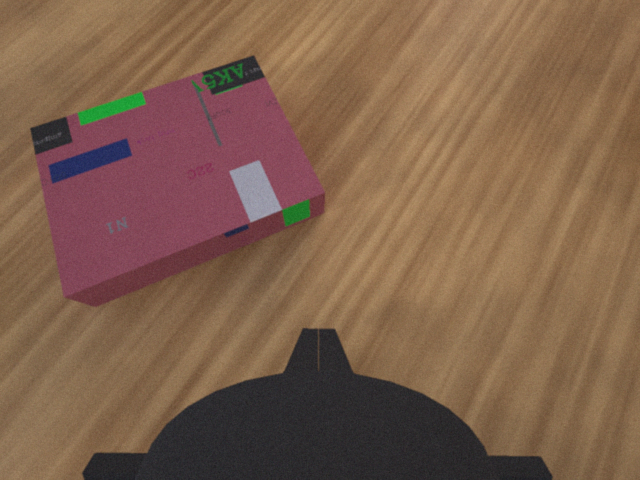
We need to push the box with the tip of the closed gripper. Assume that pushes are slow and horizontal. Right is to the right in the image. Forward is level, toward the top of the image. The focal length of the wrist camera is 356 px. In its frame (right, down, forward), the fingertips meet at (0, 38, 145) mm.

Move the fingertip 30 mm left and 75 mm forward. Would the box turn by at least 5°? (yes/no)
yes

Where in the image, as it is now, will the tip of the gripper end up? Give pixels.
(257, 173)

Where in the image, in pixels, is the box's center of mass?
(180, 171)

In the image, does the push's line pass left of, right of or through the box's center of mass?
Right of it

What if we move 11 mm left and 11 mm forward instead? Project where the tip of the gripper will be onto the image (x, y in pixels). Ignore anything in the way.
(291, 305)

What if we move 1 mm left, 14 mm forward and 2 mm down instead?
(316, 301)
